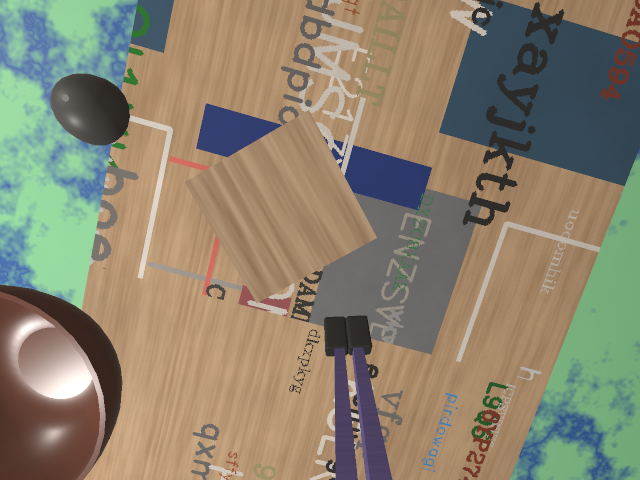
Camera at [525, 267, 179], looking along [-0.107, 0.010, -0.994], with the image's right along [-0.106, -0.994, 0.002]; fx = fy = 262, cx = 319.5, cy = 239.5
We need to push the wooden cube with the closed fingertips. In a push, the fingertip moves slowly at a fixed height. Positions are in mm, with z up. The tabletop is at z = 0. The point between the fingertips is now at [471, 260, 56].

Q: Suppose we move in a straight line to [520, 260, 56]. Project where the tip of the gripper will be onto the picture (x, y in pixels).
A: [334, 221]

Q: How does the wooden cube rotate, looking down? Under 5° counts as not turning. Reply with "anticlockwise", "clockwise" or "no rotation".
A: anticlockwise
